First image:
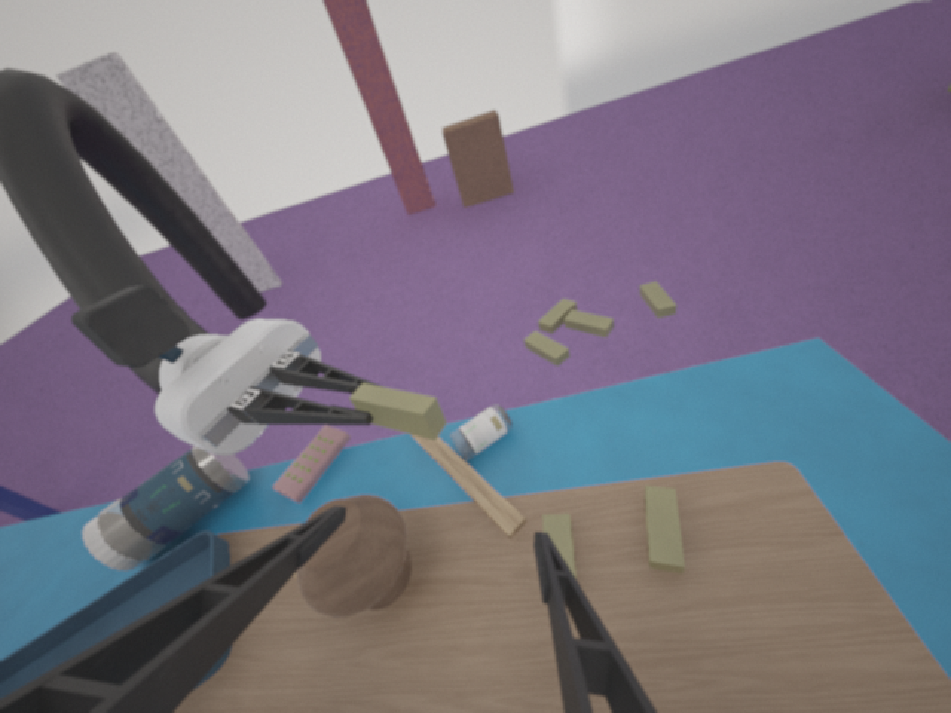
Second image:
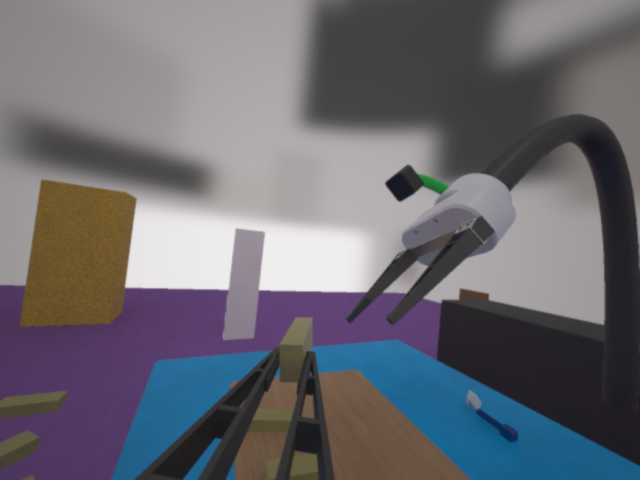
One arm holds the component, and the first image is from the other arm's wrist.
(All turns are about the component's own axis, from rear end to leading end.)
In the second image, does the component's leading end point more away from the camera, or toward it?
Away
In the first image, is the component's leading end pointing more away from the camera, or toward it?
Toward
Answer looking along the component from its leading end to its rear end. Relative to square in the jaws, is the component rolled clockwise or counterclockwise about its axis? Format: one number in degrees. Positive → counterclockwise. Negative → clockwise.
-6
